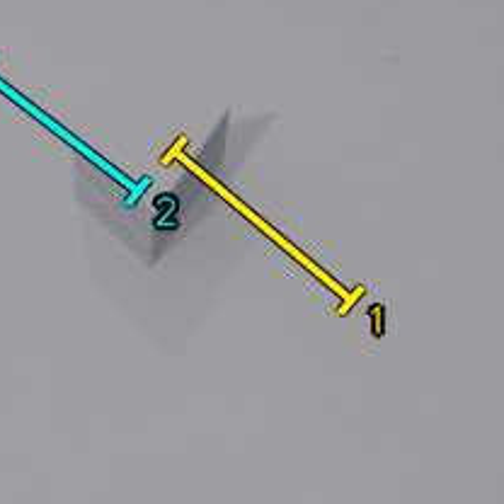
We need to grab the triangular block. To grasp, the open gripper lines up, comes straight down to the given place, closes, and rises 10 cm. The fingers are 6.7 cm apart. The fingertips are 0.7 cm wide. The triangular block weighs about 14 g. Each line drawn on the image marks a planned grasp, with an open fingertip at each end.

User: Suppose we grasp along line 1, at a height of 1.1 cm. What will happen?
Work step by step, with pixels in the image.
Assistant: Open fingertips: (174, 150) and (351, 300)
Way in: a finger hits the triangular block at (161, 128).
Answer: A finger hits the triangular block on the way in.
